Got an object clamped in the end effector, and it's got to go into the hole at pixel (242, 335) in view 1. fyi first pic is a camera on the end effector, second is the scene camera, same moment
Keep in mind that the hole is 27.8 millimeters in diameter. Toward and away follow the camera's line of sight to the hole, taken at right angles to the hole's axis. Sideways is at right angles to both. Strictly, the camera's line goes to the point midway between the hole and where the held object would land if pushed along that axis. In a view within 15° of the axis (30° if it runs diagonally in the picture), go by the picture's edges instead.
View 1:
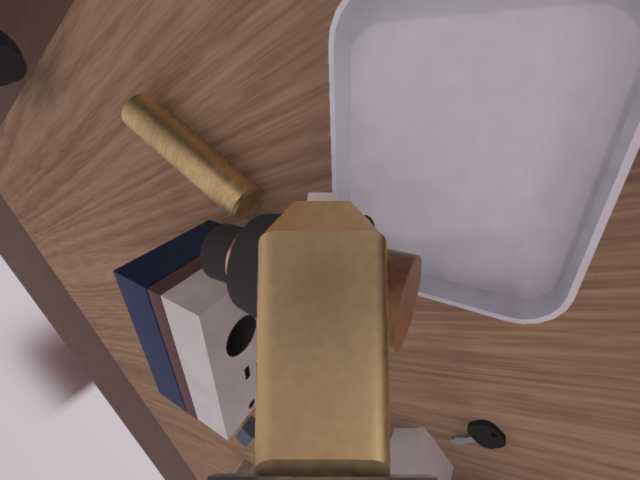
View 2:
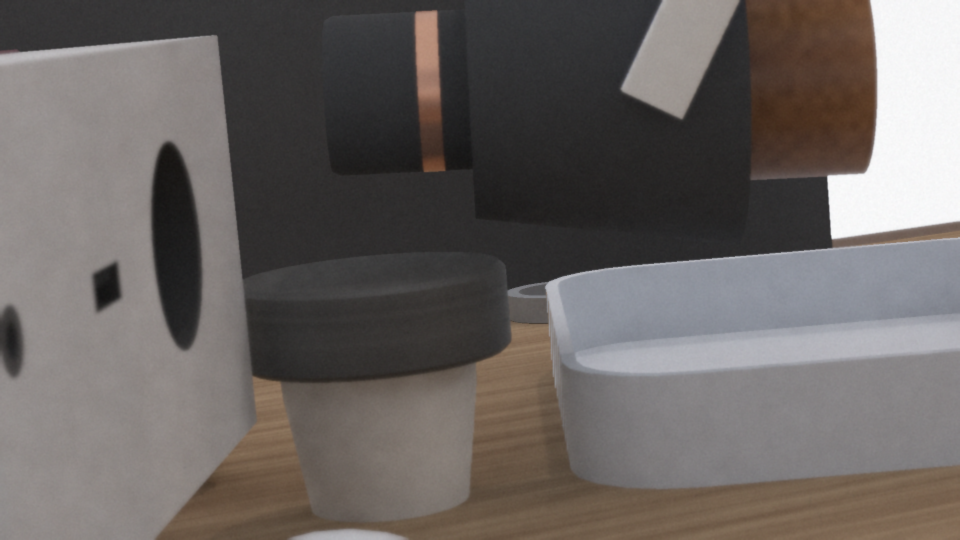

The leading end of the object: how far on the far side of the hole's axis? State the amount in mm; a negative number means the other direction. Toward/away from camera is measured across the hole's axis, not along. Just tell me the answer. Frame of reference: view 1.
-71.6
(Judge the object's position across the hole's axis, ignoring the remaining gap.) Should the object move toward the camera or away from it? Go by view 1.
away
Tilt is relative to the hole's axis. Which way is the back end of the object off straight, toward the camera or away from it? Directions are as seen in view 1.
Toward the camera, by 2°.
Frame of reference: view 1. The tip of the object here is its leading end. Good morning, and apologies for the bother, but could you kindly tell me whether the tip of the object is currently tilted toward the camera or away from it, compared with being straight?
Away
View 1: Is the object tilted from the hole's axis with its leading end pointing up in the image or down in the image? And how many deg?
5 degrees down
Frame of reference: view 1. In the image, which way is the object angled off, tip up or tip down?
Tip down
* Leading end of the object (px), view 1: (220, 251)
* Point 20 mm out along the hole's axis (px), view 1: (266, 348)
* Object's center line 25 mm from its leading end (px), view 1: (262, 262)
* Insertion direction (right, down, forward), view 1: [-0.86, -0.28, 0.42]
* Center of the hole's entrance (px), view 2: (177, 246)
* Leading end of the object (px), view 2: (329, 96)
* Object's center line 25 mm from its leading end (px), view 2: (474, 89)
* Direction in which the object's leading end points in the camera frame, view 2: [-1.00, 0.05, 0.00]
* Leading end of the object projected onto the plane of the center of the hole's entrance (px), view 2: (269, 101)
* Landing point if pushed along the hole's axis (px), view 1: (205, 244)
